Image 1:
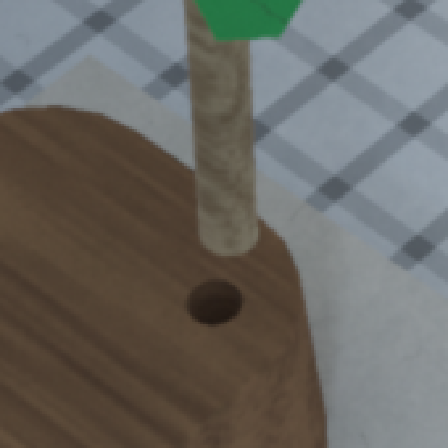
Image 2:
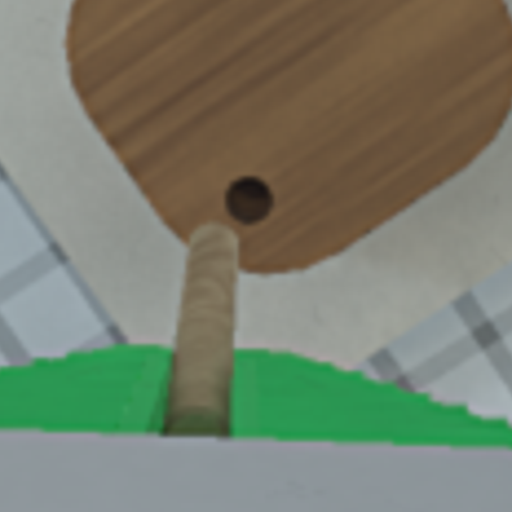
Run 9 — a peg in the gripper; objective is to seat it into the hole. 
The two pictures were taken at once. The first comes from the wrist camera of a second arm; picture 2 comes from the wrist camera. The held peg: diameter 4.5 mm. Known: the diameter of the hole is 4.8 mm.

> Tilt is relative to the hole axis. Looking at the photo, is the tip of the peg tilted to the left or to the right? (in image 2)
To the left.
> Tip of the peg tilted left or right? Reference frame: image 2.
Left
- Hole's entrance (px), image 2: (248, 200)
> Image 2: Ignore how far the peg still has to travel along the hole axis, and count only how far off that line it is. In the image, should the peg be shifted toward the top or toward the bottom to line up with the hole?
Toward the top
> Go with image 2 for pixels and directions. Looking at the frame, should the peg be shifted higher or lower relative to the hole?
Higher
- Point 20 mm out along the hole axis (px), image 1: (173, 131)
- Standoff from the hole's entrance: 10.1 mm
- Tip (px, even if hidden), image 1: (229, 238)
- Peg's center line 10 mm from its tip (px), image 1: (223, 142)
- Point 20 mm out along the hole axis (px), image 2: (234, 244)
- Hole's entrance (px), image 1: (214, 302)
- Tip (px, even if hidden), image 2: (213, 245)
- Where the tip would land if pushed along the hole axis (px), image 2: (222, 223)
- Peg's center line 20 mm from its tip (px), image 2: (205, 331)
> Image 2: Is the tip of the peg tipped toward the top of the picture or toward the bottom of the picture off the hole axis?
Up
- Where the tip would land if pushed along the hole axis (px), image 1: (247, 320)
